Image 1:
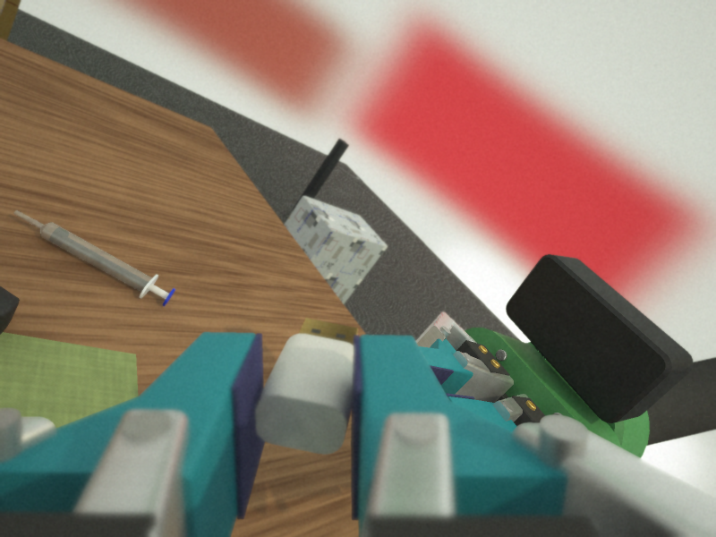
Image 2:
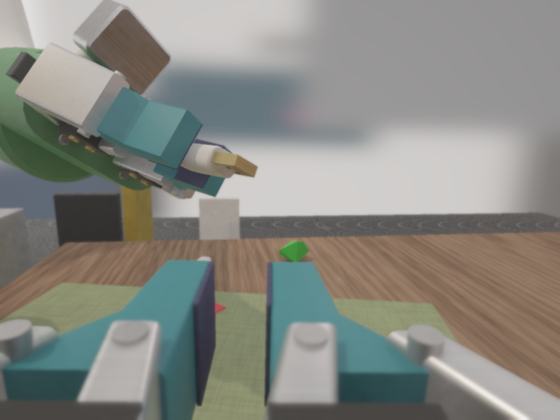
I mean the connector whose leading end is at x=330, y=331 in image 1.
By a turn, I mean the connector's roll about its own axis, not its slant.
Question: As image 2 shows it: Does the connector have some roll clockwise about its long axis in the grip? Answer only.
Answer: No

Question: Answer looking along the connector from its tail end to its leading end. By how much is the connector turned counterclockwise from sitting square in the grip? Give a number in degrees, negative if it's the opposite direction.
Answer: -8

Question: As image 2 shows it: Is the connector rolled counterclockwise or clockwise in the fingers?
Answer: Counterclockwise

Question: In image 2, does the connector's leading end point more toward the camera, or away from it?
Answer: Toward
